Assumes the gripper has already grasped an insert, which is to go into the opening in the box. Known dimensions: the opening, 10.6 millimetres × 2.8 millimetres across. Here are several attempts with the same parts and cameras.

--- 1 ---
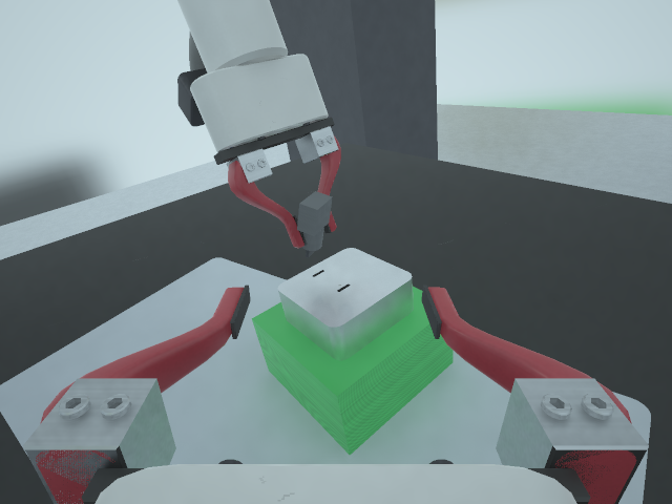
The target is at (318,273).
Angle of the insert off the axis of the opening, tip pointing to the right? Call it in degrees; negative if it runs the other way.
-15

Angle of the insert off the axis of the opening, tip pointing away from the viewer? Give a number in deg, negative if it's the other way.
9

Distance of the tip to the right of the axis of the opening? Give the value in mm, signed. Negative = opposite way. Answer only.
-3
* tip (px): (310,253)
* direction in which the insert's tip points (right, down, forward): [-0.13, 0.81, 0.58]

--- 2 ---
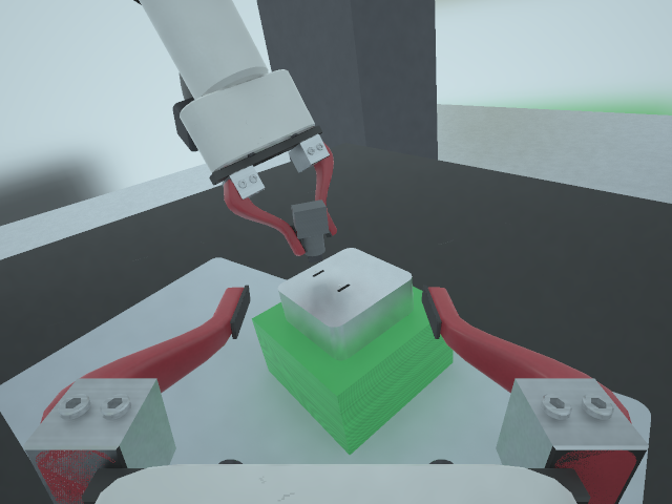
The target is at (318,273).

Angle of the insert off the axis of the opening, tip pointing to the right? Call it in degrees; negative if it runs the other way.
-3

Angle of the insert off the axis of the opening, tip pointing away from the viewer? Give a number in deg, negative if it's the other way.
1

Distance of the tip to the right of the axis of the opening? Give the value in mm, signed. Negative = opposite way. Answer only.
0
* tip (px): (315,260)
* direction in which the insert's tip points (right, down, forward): [0.09, 0.86, 0.50]

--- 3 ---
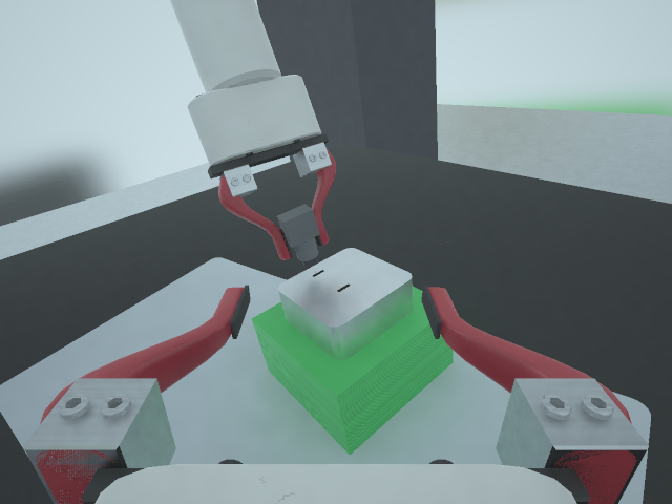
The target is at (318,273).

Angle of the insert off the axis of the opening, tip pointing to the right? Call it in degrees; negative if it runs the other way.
5

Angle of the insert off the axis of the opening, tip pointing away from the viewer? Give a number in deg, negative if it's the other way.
3

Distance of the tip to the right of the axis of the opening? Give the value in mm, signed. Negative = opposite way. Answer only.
-4
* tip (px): (311,264)
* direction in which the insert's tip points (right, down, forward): [0.22, 0.82, 0.54]

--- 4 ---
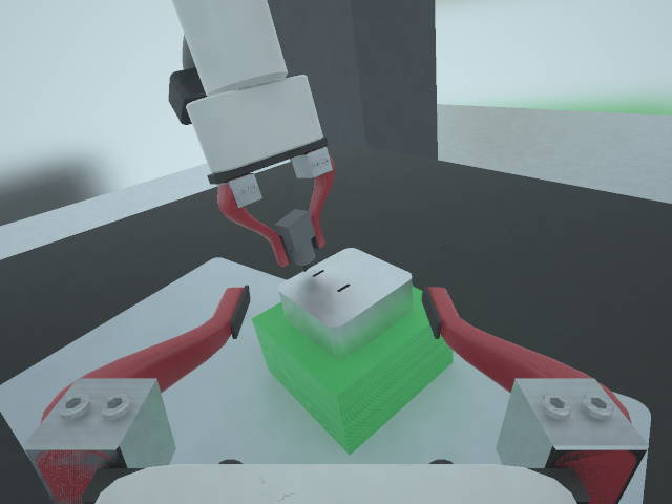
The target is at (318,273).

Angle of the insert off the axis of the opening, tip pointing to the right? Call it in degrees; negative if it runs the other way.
5

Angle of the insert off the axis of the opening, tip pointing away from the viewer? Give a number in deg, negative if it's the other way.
3

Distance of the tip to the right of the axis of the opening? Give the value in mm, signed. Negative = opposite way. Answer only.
-7
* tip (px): (308,267)
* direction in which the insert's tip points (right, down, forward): [0.22, 0.81, 0.54]

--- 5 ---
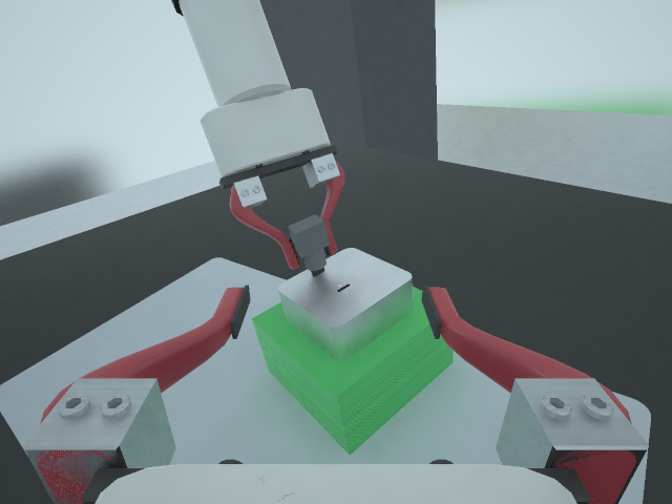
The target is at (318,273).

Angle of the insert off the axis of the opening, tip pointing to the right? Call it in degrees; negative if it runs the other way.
2

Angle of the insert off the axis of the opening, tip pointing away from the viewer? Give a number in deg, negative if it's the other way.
6

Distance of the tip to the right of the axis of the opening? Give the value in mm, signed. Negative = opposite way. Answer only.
0
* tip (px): (318,272)
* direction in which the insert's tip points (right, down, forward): [0.17, 0.79, 0.58]

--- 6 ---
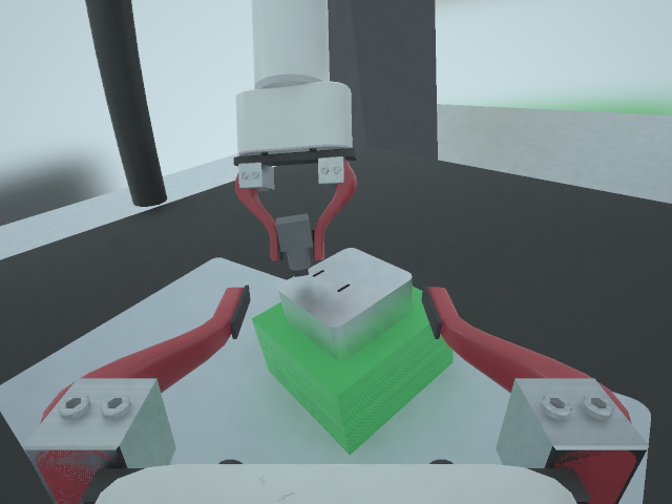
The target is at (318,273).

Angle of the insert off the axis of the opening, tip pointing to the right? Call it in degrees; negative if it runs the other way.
-3

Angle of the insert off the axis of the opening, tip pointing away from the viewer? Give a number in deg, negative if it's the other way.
-4

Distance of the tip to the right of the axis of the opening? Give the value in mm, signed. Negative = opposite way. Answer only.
-12
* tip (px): (301,275)
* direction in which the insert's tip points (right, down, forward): [0.11, 0.90, 0.43]

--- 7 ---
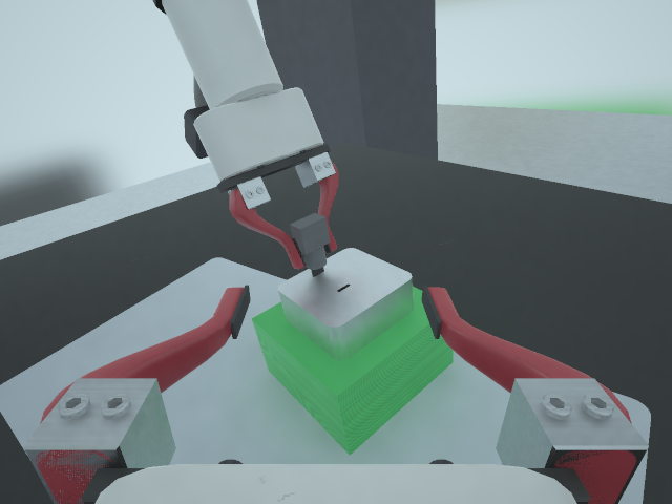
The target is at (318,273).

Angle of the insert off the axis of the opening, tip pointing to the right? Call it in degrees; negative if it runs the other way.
0

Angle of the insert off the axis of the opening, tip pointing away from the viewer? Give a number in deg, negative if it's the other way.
0

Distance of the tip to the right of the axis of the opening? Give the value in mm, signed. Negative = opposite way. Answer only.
0
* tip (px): (318,273)
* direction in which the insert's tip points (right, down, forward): [0.15, 0.86, 0.49]

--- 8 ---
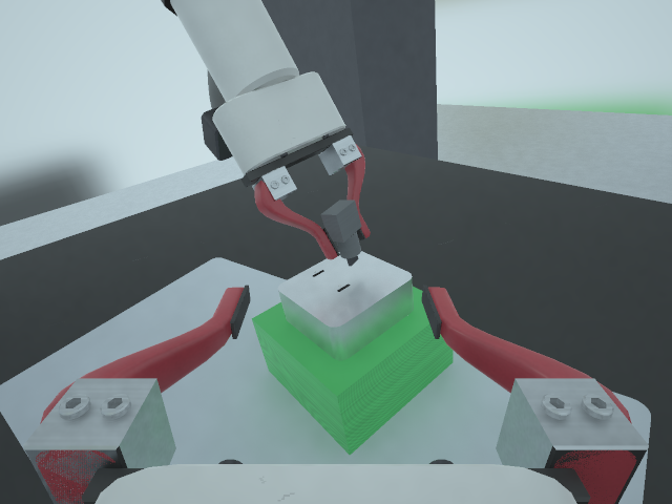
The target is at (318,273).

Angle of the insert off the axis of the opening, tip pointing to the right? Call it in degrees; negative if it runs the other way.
6

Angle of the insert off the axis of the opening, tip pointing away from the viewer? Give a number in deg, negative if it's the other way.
-2

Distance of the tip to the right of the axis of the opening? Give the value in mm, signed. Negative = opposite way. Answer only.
27
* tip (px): (353,262)
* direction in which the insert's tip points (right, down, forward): [0.26, 0.85, 0.46]
